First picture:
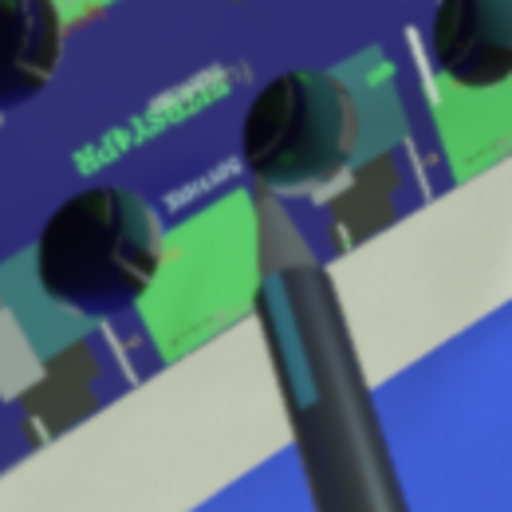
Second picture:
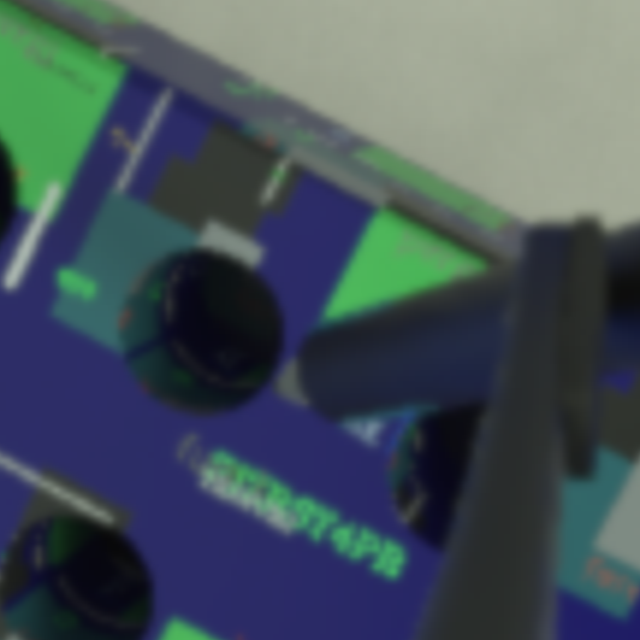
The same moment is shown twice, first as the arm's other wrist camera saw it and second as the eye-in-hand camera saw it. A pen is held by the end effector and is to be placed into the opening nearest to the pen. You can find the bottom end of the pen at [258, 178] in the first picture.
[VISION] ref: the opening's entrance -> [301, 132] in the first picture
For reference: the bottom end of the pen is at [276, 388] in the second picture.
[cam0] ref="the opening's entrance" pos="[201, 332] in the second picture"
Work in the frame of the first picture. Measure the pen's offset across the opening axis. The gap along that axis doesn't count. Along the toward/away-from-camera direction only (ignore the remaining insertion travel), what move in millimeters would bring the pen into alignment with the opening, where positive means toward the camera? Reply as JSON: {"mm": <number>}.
{"mm": -7}
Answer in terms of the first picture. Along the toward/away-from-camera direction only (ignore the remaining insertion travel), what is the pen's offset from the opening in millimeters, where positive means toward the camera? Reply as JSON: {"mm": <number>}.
{"mm": 7}
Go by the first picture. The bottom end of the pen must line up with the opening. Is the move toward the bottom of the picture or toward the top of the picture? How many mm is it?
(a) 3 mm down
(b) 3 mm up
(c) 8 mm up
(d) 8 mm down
c
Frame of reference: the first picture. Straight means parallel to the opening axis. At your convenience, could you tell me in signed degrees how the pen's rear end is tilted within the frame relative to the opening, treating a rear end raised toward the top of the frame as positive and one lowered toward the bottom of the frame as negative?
-34°
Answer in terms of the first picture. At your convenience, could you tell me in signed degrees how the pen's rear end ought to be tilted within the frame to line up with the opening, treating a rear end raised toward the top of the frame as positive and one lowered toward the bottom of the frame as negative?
+34°
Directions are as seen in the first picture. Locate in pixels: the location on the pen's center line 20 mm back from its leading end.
[293, 293]
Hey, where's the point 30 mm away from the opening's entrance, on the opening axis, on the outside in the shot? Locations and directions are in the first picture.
[414, 179]
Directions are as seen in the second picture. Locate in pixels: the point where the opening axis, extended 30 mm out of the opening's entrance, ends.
[127, 372]
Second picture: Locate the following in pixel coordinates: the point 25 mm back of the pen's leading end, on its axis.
[368, 364]
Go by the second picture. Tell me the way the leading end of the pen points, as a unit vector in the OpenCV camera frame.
[-0.53, 0.12, 0.84]
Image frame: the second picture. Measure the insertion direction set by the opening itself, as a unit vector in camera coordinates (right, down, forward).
[-0.01, -0.12, 0.99]
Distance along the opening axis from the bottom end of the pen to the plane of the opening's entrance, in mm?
6 mm
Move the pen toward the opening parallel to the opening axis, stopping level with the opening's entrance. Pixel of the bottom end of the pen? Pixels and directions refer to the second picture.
[287, 379]
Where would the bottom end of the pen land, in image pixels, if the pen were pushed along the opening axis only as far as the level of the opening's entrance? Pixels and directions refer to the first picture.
[238, 168]
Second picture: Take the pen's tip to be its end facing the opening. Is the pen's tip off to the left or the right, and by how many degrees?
The left, 32°
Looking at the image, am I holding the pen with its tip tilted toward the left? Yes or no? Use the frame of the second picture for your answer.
Yes
